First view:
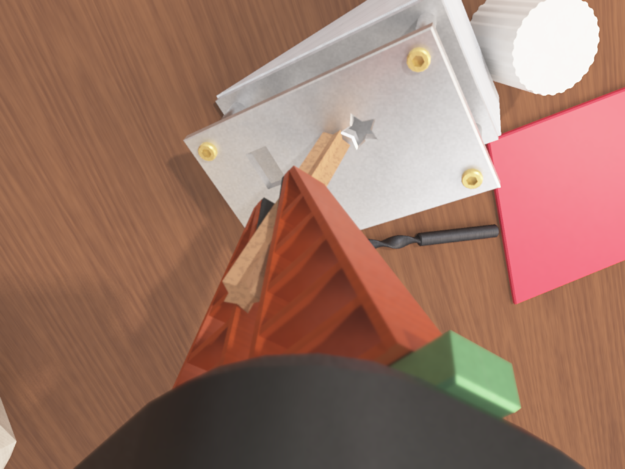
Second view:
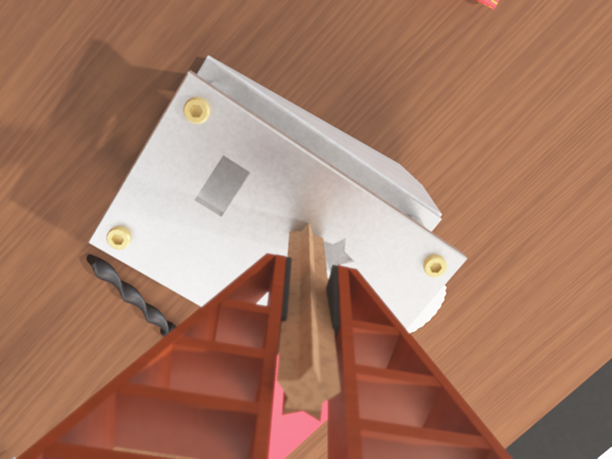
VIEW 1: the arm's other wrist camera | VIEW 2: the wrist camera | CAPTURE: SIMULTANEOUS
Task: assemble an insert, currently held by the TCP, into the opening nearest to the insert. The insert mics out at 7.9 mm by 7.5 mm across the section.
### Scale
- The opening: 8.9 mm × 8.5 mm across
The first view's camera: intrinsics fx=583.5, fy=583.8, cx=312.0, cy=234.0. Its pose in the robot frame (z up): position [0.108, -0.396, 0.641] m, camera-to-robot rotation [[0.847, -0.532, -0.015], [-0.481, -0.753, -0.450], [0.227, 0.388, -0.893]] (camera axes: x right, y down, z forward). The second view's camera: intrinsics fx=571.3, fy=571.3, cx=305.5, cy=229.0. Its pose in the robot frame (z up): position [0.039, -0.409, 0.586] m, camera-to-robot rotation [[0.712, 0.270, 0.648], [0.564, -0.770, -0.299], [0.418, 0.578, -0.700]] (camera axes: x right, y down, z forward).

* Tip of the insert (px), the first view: [335, 142]
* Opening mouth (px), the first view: [360, 131]
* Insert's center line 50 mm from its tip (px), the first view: [265, 254]
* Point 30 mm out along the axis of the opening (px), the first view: [338, 195]
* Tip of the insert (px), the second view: [305, 240]
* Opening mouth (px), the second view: [332, 255]
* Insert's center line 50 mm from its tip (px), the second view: [306, 346]
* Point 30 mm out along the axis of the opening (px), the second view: [340, 323]
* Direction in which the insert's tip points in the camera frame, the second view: [0.00, -0.28, 0.96]
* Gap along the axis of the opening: 0.5 mm
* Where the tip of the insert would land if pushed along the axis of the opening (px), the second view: [305, 239]
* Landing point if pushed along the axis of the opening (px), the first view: [335, 141]
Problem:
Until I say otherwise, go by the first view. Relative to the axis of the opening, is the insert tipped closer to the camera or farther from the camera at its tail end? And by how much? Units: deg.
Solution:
Closer, 1°
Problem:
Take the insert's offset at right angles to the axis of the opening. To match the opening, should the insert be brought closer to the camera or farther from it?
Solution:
Closer
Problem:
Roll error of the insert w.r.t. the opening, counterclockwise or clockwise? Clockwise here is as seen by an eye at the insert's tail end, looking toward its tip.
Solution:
Counterclockwise
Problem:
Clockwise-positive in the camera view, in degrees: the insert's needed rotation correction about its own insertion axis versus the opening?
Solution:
23°
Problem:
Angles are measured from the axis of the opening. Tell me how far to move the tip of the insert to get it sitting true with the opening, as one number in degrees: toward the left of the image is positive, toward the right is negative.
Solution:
5°
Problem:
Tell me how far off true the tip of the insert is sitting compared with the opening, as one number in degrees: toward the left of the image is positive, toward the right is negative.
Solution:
-5°
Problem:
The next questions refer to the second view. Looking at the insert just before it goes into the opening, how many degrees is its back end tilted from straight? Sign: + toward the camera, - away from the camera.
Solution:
+5°
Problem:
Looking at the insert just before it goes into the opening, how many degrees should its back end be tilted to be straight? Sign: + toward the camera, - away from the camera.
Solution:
-5°
